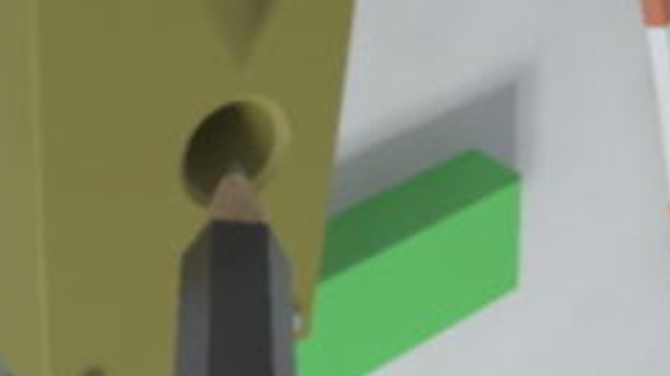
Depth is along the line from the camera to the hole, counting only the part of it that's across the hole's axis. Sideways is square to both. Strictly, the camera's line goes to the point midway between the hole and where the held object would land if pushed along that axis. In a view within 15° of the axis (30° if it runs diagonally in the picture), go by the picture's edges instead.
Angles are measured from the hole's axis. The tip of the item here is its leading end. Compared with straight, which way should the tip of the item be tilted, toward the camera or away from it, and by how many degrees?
Toward the camera, 21°
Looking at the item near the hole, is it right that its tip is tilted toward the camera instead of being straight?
No
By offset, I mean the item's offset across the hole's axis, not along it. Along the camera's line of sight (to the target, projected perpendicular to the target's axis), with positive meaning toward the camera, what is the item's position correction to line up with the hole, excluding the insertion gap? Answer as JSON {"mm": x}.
{"mm": -7.6}
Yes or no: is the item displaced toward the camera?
Yes
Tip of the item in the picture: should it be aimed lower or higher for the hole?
lower
